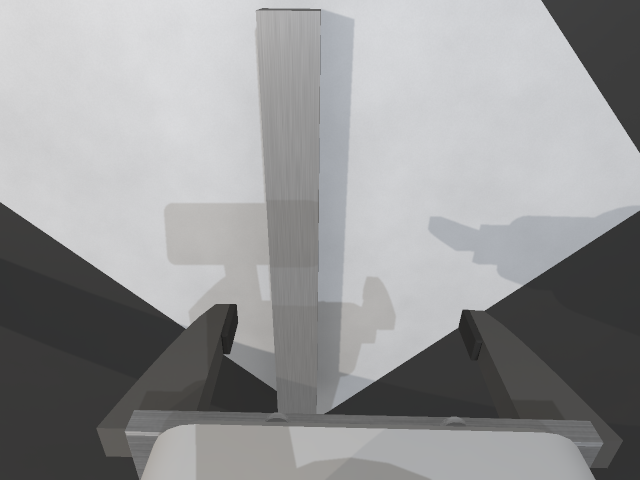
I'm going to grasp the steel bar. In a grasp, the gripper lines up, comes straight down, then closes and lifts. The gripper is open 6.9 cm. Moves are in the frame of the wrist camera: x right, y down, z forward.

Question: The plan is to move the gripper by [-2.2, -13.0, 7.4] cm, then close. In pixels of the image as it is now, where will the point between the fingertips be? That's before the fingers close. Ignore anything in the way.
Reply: [292, 16]

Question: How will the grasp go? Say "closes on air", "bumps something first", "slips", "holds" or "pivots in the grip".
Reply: pivots in the grip

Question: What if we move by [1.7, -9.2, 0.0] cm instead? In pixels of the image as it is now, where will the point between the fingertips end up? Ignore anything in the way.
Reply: [403, 20]

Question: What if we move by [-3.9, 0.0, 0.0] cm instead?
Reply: [223, 315]

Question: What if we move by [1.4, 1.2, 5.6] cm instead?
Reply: [371, 320]

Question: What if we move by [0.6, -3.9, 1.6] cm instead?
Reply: [363, 195]
